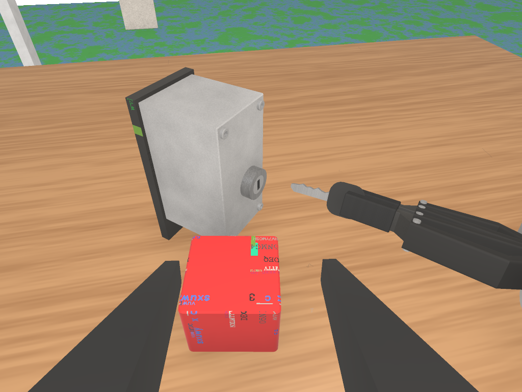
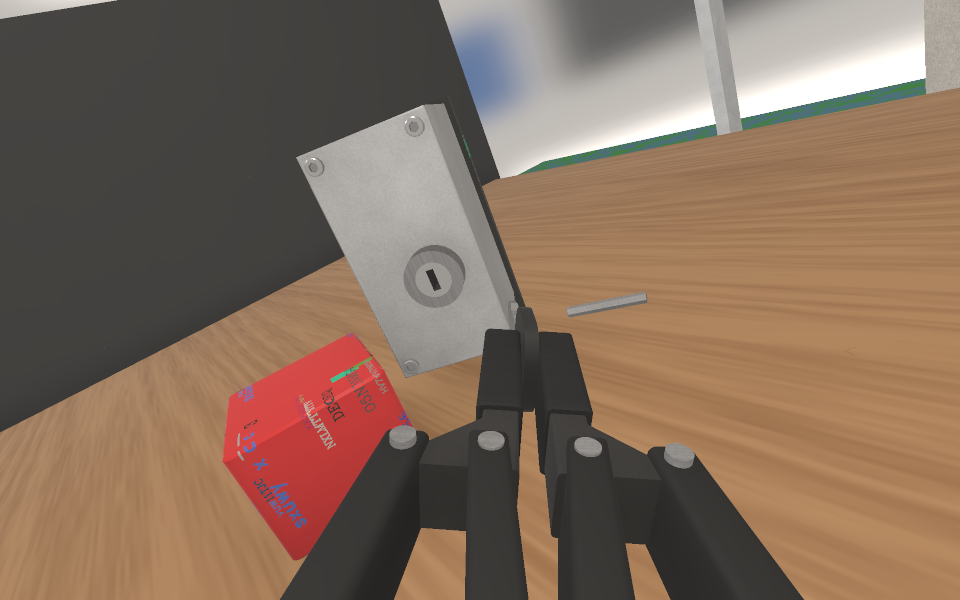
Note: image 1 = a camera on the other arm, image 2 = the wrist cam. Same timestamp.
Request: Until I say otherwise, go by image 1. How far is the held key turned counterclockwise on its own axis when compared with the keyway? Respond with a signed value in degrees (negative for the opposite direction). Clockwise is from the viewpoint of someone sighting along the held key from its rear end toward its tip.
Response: -22.2
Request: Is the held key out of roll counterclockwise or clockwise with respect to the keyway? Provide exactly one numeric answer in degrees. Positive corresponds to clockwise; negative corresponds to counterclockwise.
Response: 22.2
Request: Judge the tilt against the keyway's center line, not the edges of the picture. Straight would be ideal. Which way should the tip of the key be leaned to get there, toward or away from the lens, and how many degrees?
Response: Away from the lens, 2.9°
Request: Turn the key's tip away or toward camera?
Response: away
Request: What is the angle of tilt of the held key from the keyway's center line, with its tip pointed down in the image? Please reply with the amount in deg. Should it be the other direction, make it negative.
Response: 4.2
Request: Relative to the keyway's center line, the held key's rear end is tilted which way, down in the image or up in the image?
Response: up
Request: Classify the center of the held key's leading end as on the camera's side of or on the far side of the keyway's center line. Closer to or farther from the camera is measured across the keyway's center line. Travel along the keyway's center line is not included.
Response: far side
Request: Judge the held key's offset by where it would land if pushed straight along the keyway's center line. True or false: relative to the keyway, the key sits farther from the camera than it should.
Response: True
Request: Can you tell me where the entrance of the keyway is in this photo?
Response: x=258, y=184
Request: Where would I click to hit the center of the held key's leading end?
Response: x=291, y=185
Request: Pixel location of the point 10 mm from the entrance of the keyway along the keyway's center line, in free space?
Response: x=270, y=189
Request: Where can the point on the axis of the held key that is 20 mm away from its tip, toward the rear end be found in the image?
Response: x=316, y=192
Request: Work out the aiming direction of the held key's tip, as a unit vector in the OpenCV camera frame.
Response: [-0.90, -0.28, 0.34]
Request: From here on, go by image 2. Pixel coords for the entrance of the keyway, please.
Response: x=433, y=280
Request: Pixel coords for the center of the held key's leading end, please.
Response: x=511, y=303
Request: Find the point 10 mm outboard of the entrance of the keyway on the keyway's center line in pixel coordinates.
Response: x=429, y=289
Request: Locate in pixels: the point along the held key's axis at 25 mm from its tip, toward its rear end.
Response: x=518, y=332
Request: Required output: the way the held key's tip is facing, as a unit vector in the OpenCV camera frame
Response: [-0.02, -0.34, 0.94]
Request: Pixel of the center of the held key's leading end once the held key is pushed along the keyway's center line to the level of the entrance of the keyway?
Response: x=511, y=289
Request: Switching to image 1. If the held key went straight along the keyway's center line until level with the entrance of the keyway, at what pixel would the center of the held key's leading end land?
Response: x=276, y=179
